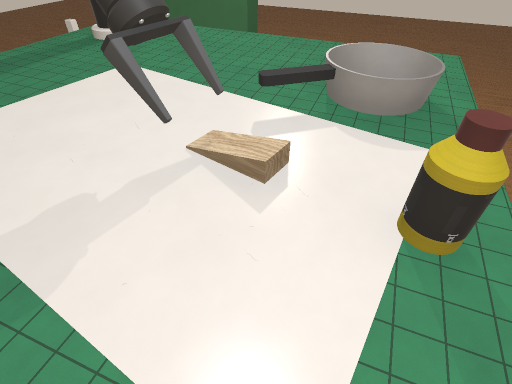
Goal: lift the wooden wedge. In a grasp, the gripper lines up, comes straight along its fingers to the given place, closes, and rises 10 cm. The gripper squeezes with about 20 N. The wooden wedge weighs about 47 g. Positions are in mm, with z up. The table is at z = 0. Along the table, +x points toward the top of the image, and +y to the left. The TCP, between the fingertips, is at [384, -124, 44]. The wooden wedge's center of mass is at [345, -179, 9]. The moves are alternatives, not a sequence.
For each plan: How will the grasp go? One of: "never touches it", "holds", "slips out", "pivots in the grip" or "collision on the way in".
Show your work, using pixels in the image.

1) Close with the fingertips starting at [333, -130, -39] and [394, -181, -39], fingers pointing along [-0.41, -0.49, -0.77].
Open fingertips: [204, 193] and [249, 163]
Their height above the table: -39 mm
Way in: a finger hits the table at [175, 155].
Answer: collision on the way in

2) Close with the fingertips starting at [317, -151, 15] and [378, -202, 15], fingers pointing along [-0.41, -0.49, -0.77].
Open fingertips: [217, 163] and [266, 132]
Their height above the table: 15 mm
Way in: clear.
The fingers overlap it by 5 mm from their tips.
Width at the pads: 46 mm
Once gripped, the pads press on it head-on.
Weight: about 47 g
Center of mass: [246, 152]
The pads can hold that.
Answer: holds

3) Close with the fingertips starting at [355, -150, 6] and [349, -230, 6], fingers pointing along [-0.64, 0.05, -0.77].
Open fingertips: [220, 150] and [292, 153]
Their height above the table: 6 mm
Way in: a finger hits the wooden wedge at [220, 142].
Answer: collision on the way in

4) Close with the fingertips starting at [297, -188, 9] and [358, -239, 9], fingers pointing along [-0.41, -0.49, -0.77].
Open fingertips: [254, 180] and [299, 146]
Their height above the table: 9 mm
Way in: clear.
The fingers overlap it by 22 mm from their tips.
Width at the pads: 48 mm
Once gripped, the pads press on it head-on.
Weight: about 47 g
Center of mass: [246, 152]
The pads can hold that.
Answer: holds

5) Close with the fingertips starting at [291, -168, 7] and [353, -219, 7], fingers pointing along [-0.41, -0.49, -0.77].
Open fingertips: [233, 185] and [281, 150]
Their height above the table: 7 mm
Way in: clear.
The fingers overlap it by 22 mm from their tips.
Width at the pads: 46 mm
Once gripped, the pads press on it head-on.
Weight: about 47 g
Center of mass: [246, 152]
The pads can hold that.
Answer: holds
